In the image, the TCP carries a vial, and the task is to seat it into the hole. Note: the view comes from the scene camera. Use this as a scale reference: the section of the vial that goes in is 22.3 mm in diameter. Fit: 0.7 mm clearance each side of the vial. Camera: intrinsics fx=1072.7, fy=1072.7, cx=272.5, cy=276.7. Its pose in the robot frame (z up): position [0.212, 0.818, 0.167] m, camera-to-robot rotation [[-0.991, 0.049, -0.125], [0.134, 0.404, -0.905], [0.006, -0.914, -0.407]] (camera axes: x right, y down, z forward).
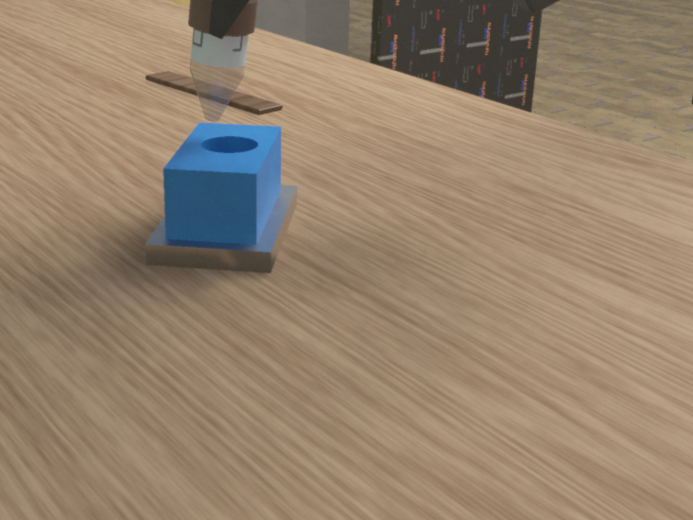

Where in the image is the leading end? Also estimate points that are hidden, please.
[212, 119]
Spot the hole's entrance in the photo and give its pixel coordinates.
[229, 144]
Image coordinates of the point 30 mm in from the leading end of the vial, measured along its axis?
[219, 47]
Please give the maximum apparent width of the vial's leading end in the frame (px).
13 px
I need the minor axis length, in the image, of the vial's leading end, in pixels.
4 px
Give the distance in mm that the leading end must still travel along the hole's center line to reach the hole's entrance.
8.2 mm
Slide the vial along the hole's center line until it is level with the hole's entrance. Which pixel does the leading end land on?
[212, 138]
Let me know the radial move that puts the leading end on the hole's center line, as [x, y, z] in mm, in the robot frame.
[-6.3, 9.0, 0.0]
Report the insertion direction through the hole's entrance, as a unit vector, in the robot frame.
[0.00, 0.00, -1.00]
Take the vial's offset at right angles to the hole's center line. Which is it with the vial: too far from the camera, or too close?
Too far from the camera, 8.4 mm.
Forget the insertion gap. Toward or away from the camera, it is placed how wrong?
Too far away from the camera
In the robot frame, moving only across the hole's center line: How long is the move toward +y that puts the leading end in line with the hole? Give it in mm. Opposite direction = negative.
9.0
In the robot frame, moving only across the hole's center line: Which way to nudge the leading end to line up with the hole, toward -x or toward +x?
-x
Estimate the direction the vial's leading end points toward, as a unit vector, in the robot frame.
[0.11, 0.00, -0.99]
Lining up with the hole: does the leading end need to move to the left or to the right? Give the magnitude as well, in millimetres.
right, 7.1 mm
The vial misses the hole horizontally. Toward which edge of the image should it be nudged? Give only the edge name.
right
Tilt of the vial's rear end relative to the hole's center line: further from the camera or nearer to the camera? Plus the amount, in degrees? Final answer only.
0°
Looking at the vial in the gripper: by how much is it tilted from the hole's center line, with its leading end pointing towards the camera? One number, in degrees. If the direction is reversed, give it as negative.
0
